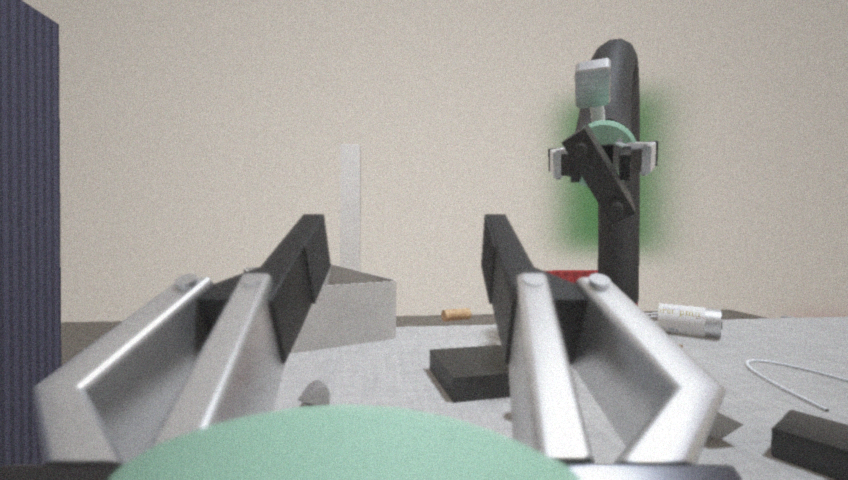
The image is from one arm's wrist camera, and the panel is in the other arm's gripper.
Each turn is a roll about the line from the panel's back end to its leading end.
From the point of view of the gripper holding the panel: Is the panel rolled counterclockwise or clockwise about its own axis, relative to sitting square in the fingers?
Clockwise
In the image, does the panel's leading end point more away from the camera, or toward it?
Toward
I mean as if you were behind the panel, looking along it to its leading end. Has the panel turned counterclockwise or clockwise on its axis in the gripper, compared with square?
Clockwise
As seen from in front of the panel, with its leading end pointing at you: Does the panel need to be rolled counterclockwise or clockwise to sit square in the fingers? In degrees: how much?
29.0° clockwise
